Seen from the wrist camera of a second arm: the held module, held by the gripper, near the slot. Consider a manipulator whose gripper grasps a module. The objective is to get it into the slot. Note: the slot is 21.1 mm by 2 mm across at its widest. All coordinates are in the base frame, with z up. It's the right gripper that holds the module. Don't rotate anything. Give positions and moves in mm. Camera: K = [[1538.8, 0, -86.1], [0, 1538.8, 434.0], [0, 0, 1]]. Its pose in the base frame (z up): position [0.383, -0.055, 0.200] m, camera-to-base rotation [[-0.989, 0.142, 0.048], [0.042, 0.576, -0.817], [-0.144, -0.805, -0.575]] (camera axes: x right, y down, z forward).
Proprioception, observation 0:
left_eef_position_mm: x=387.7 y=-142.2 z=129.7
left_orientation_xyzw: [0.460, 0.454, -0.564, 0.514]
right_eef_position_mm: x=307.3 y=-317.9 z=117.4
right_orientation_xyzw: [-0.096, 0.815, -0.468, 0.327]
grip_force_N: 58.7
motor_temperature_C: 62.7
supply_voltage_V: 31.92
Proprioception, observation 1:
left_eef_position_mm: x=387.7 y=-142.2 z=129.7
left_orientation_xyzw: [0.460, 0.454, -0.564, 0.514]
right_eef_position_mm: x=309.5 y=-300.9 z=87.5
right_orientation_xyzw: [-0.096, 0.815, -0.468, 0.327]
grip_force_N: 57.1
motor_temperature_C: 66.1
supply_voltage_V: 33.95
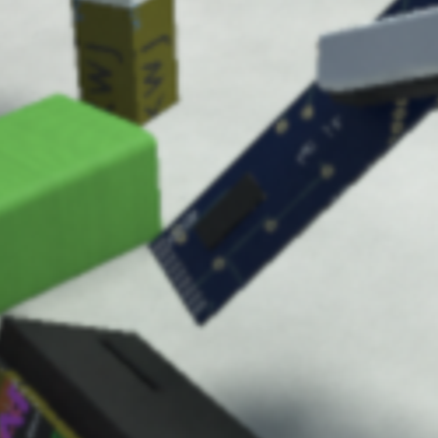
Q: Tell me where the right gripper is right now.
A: x=309.5 y=-300.9 z=87.5
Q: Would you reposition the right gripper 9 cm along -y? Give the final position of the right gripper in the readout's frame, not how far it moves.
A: x=309.5 y=-390.9 z=87.5
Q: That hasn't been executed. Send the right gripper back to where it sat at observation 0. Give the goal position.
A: x=307.3 y=-317.9 z=117.4
